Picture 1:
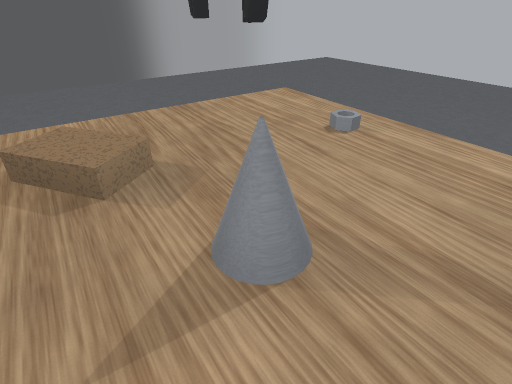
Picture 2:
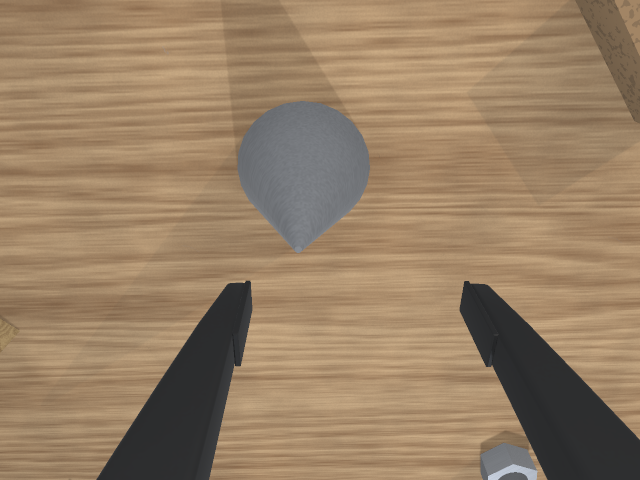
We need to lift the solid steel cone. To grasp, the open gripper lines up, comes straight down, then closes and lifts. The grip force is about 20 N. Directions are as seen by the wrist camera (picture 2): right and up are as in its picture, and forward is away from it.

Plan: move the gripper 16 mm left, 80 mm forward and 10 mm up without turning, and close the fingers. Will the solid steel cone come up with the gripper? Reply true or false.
false

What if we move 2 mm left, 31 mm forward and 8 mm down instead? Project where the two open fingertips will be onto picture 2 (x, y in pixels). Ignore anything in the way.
[260, 308] and [424, 309]

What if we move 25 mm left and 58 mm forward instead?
[206, 275] and [344, 276]

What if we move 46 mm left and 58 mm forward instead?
[147, 276] and [286, 276]

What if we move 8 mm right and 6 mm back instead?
[282, 297] and [503, 298]
